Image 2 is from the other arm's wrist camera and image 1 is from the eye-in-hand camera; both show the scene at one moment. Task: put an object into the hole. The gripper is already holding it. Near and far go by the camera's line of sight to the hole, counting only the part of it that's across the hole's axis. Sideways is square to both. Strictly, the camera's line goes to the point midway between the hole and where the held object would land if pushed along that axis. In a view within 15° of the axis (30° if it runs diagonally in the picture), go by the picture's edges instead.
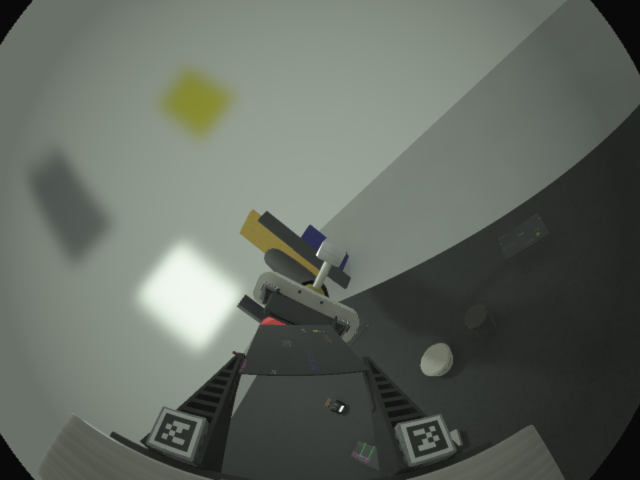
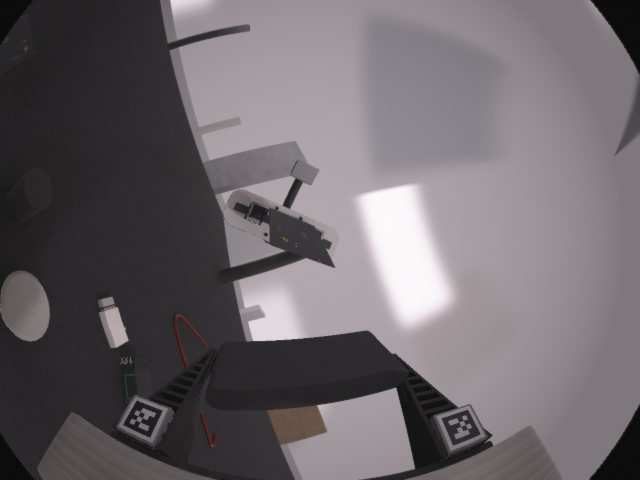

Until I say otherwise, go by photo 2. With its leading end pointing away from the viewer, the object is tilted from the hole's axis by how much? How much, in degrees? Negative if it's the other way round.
19
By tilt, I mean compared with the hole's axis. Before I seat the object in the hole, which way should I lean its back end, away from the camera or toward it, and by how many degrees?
Away from the camera, by 19 degrees.
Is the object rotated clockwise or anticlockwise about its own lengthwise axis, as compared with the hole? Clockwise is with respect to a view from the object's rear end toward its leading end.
Anticlockwise
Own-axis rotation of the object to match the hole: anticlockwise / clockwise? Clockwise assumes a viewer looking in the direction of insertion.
Clockwise
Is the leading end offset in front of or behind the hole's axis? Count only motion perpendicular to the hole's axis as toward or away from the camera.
In front
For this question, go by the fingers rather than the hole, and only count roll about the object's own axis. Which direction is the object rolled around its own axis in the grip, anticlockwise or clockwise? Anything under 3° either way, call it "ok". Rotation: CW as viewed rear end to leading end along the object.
ok
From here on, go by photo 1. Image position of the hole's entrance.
(294, 324)
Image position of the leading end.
(295, 325)
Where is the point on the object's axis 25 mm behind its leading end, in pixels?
(296, 334)
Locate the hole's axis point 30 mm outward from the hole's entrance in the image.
(291, 340)
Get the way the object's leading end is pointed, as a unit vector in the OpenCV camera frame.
[-0.12, 0.13, 0.98]
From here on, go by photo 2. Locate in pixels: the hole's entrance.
(306, 345)
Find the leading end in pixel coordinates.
(304, 257)
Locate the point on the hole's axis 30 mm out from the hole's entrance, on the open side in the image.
(298, 321)
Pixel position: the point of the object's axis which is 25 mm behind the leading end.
(299, 242)
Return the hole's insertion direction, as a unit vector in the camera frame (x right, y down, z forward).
[0.19, 0.07, -0.98]
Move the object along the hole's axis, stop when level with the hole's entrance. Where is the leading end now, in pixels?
(324, 275)
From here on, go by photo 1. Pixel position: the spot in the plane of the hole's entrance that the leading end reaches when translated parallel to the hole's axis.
(301, 293)
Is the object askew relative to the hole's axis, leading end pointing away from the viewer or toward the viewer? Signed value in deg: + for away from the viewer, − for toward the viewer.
20
